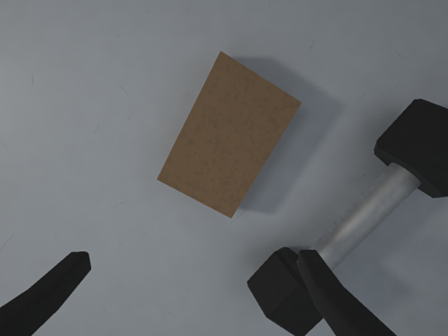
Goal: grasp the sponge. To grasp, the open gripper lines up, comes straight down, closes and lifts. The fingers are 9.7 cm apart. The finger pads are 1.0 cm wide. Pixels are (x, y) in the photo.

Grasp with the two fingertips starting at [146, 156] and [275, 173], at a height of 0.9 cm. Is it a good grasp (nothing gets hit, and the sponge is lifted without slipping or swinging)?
Yes
